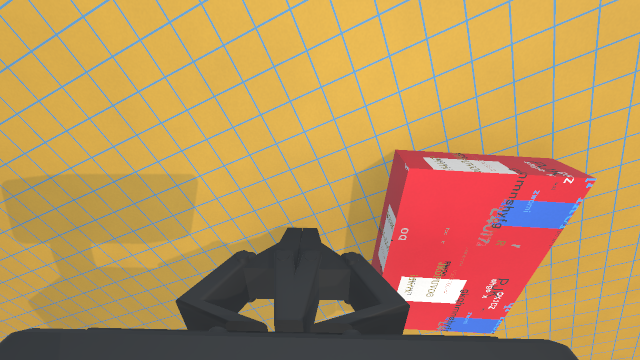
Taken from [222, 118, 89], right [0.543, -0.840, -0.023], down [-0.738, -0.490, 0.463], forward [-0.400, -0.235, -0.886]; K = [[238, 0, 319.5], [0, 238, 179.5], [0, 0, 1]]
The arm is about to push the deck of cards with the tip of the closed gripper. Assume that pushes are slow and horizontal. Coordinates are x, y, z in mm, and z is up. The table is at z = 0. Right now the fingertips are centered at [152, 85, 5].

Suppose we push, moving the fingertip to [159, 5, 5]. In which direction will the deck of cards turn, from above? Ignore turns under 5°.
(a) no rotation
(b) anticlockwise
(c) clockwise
b

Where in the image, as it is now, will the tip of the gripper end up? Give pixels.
[437, 298]

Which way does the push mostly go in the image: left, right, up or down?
right

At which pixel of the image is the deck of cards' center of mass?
[450, 252]
